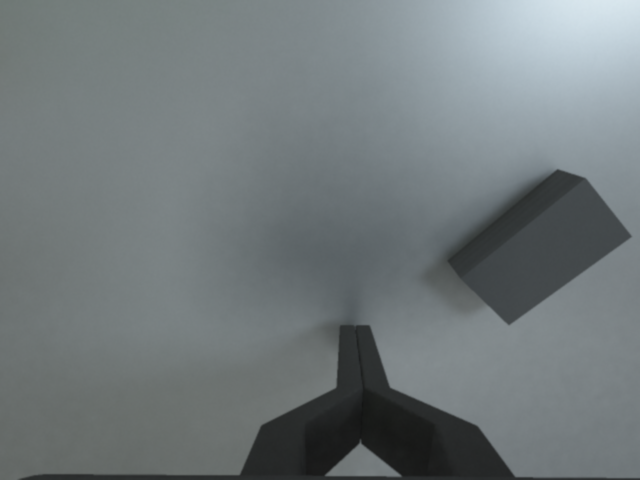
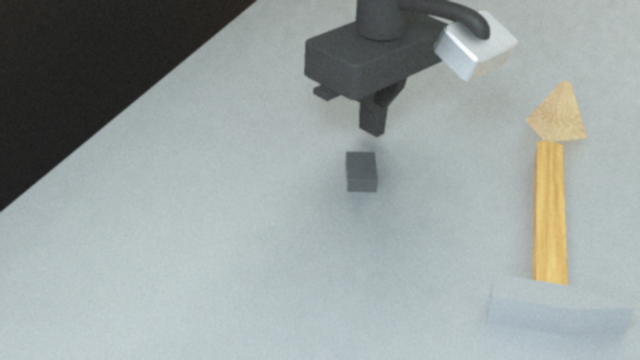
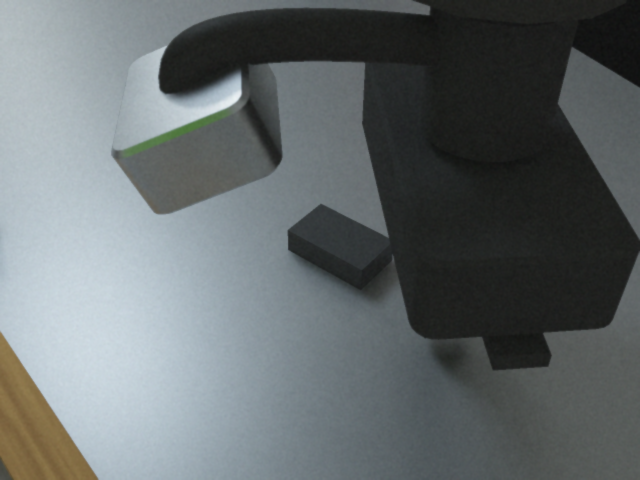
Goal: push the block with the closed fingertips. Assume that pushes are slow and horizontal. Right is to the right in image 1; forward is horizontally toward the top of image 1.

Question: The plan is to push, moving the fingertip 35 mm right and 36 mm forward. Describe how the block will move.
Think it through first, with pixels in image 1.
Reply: The push goes from (354, 351) to (475, 255).
In image 1, it goes mostly right.
The center of mass is at (532, 249).
The push's line passes above the center of mass.
Pushing right, above the center of mass, turns it clockwise.
Answer: It slides, and turns clockwise by about 20° (seen from above).
